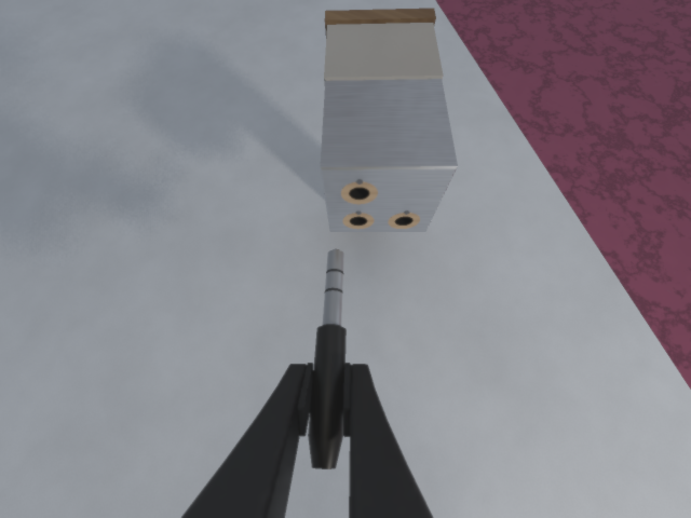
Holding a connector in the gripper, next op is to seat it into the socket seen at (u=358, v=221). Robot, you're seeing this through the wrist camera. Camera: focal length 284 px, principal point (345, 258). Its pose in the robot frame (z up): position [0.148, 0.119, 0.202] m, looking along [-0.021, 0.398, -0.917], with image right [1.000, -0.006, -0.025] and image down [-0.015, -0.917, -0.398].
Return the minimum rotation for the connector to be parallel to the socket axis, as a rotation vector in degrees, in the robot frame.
[8, 0, 1]
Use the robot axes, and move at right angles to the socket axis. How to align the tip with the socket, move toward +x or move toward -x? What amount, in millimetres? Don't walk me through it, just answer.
+x, 8.5 mm
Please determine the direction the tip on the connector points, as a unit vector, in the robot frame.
[0.03, 0.99, -0.14]
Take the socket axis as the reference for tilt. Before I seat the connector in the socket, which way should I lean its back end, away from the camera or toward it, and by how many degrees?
Away from the camera, by 8 degrees.
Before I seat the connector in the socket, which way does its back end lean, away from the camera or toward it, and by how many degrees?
Toward the camera, by 8 degrees.
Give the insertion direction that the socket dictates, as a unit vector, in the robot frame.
[0.02, 1.00, 0.00]
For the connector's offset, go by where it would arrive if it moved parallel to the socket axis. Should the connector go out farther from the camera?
No
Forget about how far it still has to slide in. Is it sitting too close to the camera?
No
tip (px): (336, 252)
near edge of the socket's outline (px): (358, 216)
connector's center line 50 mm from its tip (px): (327, 397)
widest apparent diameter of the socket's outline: 18 px
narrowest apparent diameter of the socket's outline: 9 px
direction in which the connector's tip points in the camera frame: [0.03, -0.85, 0.52]
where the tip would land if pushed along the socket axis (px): (336, 224)
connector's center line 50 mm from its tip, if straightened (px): (331, 398)
